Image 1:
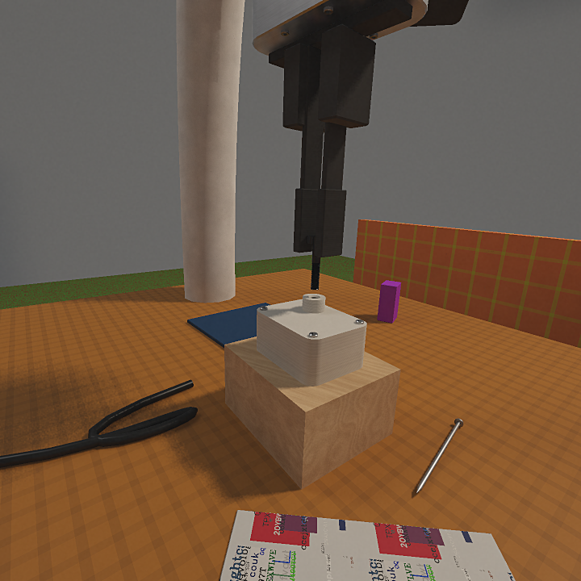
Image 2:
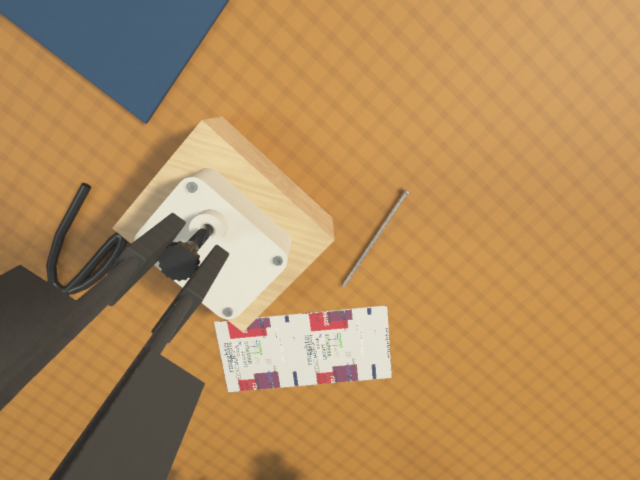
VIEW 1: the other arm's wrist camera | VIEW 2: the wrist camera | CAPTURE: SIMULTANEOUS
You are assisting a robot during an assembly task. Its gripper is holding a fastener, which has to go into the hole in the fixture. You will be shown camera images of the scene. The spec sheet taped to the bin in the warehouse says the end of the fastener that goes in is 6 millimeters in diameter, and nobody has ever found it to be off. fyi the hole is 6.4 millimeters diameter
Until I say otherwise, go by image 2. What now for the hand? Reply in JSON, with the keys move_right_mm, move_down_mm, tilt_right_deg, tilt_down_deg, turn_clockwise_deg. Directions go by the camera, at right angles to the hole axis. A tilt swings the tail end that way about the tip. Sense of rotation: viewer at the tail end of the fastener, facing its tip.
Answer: {"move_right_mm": -0.1, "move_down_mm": 0.1, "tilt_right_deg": 0, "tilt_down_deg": 0, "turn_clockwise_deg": 0}

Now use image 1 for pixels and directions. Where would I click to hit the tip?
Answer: (314, 289)

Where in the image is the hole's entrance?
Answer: (314, 296)

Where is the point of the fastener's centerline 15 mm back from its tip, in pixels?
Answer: (315, 267)

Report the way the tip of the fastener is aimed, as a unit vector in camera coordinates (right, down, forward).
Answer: [-0.03, 0.97, 0.26]

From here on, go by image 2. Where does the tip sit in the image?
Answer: (203, 234)

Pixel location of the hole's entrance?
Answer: (206, 230)

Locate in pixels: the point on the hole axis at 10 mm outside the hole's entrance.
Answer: (200, 237)

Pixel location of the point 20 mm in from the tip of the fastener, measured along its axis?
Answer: (190, 248)

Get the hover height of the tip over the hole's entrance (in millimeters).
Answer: 6

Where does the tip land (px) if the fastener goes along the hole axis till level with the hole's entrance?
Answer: (206, 230)

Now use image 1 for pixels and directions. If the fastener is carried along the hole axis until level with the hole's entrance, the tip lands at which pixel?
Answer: (314, 296)

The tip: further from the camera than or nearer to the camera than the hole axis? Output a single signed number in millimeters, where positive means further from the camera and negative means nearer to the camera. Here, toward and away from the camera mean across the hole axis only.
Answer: 0
